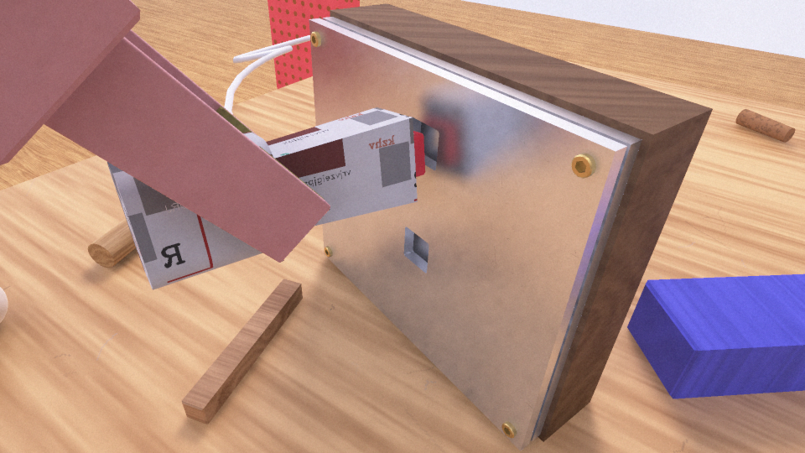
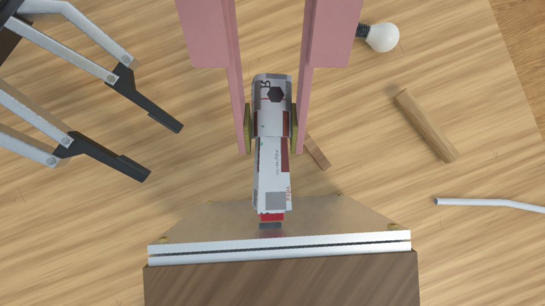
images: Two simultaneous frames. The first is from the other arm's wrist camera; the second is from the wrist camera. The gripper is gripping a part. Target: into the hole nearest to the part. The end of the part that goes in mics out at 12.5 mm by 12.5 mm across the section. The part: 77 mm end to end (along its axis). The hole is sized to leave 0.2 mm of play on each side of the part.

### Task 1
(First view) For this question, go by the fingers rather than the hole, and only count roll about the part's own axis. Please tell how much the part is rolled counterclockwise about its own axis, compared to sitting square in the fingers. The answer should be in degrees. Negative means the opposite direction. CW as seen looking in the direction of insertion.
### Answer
11
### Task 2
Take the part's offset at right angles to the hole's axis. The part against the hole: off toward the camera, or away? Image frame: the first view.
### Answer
away
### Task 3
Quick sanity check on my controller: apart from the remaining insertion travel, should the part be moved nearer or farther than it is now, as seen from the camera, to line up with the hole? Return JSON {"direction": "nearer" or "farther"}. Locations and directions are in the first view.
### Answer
{"direction": "nearer"}
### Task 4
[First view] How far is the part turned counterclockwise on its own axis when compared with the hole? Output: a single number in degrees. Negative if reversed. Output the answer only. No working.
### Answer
11
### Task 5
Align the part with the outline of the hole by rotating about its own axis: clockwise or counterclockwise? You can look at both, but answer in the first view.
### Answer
Clockwise
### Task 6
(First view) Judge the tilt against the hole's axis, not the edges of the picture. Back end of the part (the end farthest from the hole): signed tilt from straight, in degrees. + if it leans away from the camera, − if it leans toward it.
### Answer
3°
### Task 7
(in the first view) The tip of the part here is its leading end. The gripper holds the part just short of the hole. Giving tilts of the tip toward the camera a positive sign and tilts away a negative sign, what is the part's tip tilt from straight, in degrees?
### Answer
+3°
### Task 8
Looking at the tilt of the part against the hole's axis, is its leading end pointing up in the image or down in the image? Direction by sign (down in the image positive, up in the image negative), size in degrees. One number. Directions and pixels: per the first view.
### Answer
2
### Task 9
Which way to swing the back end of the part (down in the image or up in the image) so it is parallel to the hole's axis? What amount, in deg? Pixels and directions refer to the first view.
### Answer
2° down
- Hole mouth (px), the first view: (423, 143)
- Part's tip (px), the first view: (412, 149)
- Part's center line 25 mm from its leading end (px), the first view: (337, 170)
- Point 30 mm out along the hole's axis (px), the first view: (336, 170)
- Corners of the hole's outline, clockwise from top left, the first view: (411, 116), (439, 131), (435, 171), (409, 154)
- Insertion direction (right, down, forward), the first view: [0.79, -0.33, 0.52]
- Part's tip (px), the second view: (270, 218)
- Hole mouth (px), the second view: (270, 225)
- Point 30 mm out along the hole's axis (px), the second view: (267, 171)
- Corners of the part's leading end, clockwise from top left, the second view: (258, 216), (278, 215), (283, 220), (261, 221)
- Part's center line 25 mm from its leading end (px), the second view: (270, 173)
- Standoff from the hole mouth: 3.7 mm
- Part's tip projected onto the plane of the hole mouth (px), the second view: (270, 224)
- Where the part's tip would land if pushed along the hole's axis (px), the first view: (422, 146)
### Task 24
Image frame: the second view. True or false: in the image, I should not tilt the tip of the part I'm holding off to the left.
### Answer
True
